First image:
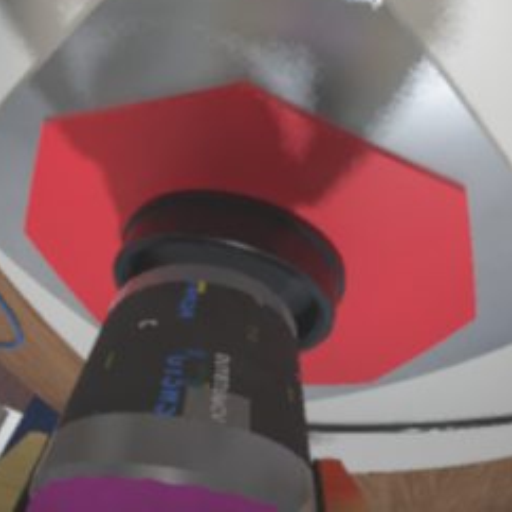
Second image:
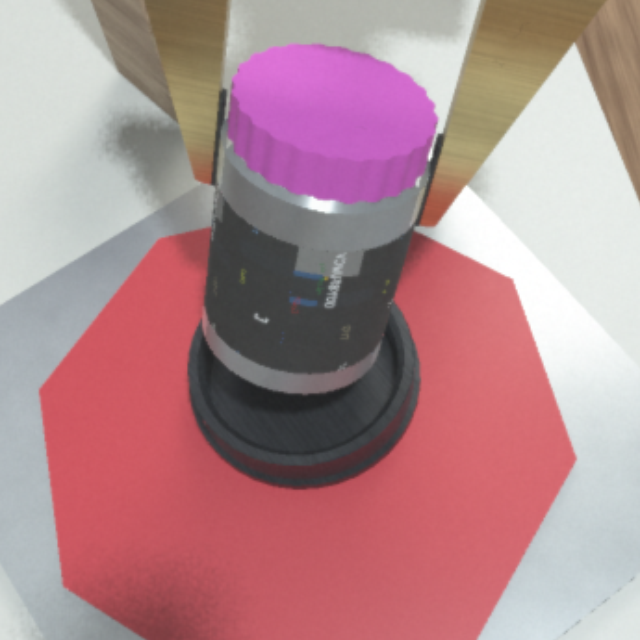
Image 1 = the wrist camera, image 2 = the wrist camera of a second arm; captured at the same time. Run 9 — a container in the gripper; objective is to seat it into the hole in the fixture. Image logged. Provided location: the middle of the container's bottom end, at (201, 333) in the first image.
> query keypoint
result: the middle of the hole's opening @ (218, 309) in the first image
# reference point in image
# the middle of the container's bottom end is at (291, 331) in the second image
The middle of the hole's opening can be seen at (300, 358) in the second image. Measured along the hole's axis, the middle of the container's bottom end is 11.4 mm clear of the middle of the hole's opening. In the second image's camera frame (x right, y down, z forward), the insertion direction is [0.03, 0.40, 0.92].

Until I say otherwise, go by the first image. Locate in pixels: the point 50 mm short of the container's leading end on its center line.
(179, 471)

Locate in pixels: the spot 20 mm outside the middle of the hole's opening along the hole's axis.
(200, 363)

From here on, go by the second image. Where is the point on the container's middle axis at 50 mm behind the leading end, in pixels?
(317, 197)

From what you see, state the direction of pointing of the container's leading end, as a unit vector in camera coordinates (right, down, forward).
[-0.20, 0.66, 0.72]

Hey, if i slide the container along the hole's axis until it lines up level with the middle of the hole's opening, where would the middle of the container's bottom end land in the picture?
(295, 348)

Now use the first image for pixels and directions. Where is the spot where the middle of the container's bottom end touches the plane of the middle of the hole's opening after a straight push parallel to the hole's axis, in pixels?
(212, 303)

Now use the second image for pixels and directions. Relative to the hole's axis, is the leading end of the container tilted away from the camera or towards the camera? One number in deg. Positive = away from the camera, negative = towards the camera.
-15.7

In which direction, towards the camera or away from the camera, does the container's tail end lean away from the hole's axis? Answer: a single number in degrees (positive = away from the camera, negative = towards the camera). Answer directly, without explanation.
15.7

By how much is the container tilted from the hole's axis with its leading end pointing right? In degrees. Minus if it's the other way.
-17.0

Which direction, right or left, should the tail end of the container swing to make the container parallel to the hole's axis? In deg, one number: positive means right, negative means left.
-17.0

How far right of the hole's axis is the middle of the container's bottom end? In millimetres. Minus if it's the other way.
-0.9

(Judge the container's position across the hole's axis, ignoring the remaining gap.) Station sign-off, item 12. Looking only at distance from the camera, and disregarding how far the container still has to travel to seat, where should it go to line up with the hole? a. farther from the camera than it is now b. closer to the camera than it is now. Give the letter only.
b

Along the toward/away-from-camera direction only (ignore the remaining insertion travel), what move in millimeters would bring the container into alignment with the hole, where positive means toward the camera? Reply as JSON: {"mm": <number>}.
{"mm": 3.5}
